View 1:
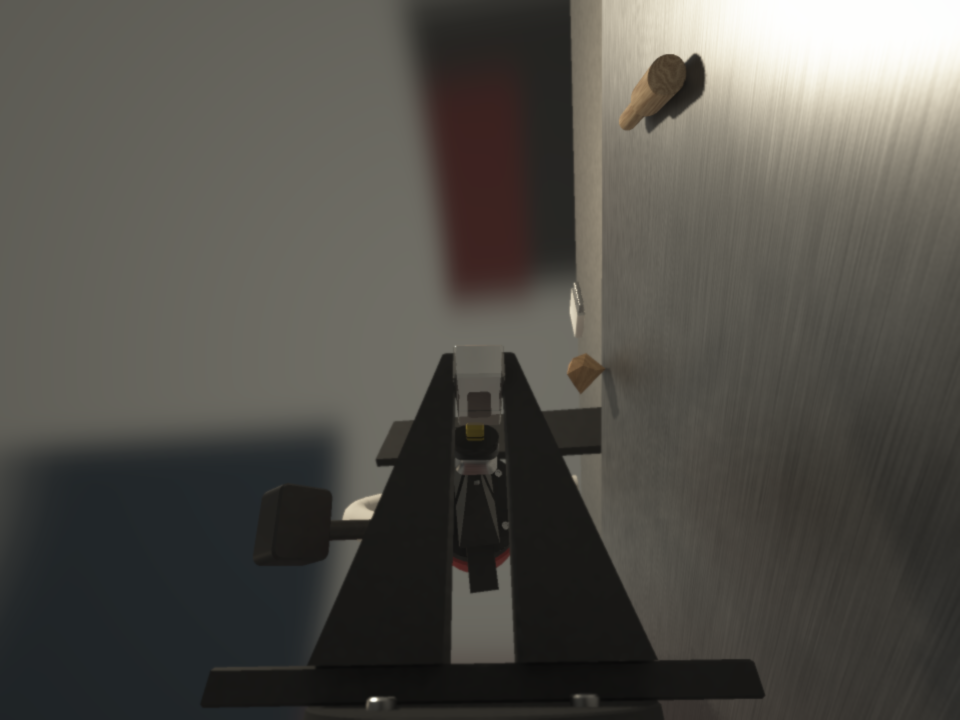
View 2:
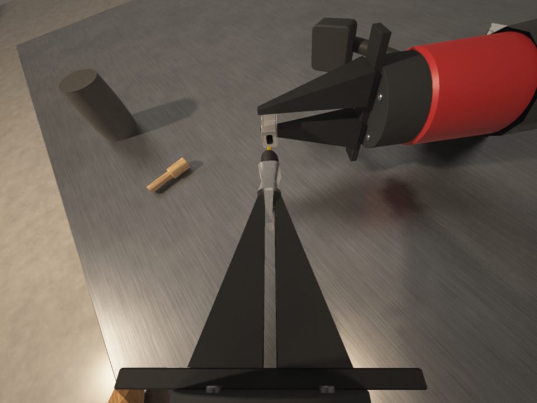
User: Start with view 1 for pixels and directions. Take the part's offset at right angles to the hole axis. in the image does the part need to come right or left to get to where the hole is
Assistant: right
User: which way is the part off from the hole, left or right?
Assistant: left
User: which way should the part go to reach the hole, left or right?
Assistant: right
